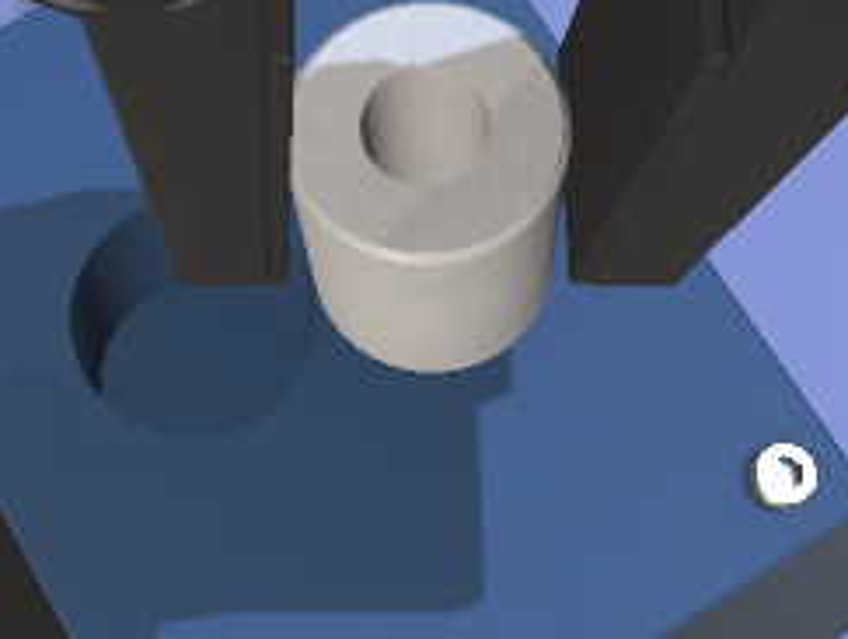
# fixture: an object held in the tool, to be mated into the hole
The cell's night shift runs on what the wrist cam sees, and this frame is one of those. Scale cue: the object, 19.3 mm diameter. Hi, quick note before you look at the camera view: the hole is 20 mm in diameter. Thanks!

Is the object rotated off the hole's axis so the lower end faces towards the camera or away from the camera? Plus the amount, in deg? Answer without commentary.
Towards, 3.1°
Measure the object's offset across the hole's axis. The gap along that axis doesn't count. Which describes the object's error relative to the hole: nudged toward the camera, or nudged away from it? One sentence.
It's nudged away from the camera.
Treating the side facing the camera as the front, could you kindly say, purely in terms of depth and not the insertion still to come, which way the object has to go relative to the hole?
Toward the front
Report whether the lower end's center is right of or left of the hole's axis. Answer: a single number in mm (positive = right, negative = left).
18.8
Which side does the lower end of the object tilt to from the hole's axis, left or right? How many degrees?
Right, 6.2°
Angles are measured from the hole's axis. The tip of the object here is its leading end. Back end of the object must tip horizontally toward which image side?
Right
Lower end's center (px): (431, 256)
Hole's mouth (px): (193, 315)
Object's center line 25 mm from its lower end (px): (425, 129)
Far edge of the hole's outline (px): (205, 198)
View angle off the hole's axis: 14.6°
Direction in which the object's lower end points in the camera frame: [0.10, 0.36, 0.93]
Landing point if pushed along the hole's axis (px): (429, 264)
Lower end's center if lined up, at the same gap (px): (192, 308)
